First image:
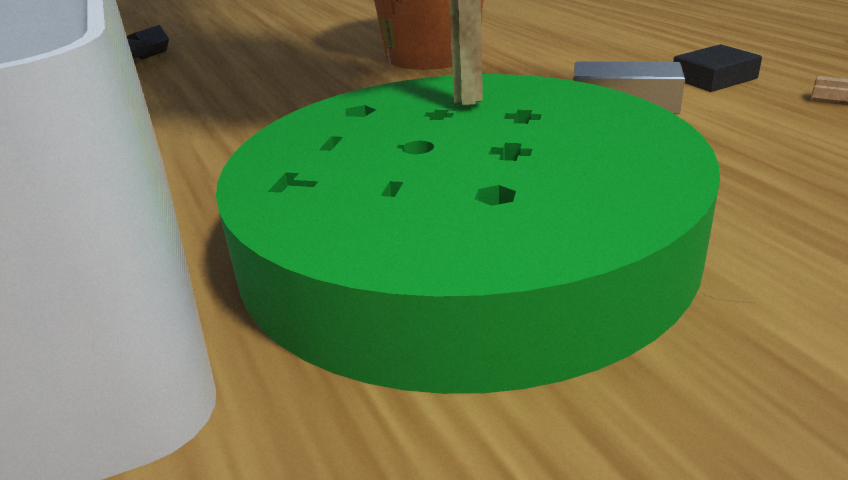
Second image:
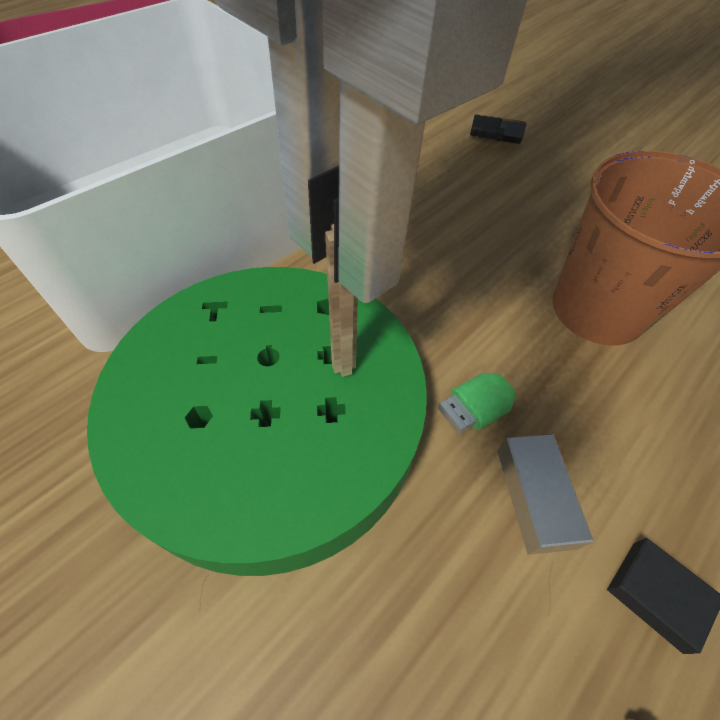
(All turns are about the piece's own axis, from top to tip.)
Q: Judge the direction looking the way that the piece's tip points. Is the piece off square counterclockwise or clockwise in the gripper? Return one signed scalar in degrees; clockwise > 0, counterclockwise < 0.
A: 23
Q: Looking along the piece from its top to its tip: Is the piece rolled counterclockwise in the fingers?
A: no
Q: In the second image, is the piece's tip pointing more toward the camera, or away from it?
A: away
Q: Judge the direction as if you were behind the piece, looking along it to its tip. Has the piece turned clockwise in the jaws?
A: yes
